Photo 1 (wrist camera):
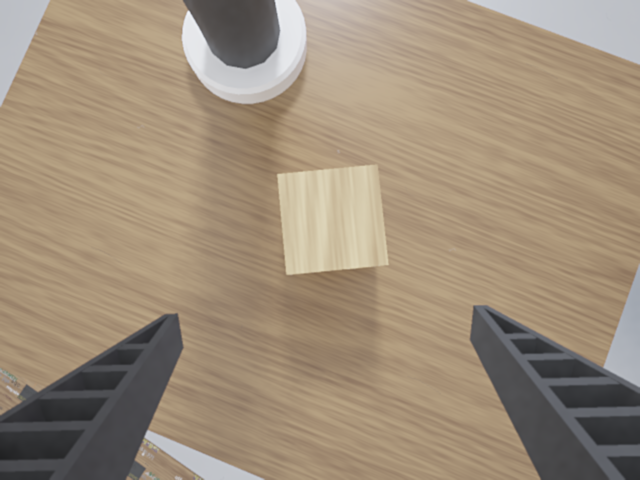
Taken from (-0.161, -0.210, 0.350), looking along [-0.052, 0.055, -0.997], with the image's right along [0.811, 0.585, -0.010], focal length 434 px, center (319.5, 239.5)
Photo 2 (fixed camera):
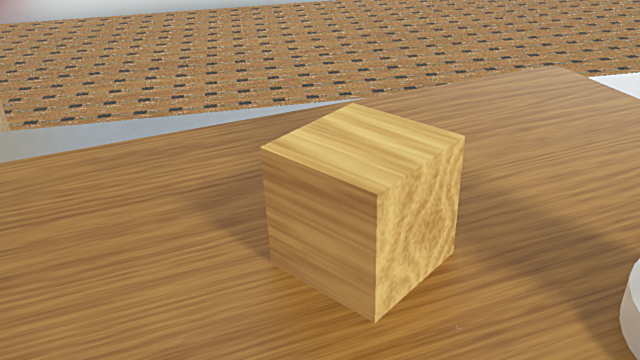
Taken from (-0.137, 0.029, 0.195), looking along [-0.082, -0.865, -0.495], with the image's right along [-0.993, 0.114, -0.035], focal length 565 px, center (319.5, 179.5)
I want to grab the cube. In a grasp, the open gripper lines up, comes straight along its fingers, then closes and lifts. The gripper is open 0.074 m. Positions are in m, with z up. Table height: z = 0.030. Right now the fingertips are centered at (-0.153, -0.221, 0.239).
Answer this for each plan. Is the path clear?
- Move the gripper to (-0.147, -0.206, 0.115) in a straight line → Yes
